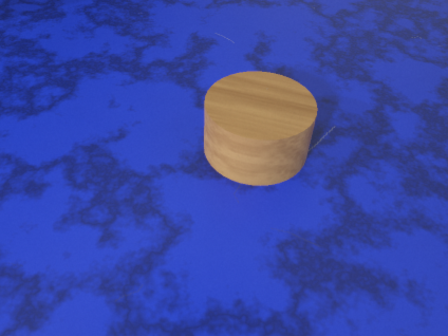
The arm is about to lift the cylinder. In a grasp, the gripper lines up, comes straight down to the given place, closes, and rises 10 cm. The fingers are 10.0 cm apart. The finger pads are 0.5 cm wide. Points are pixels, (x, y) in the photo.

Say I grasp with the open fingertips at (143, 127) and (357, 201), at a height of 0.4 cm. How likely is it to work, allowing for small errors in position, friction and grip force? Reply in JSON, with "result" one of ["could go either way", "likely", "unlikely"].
{"result": "could go either way"}
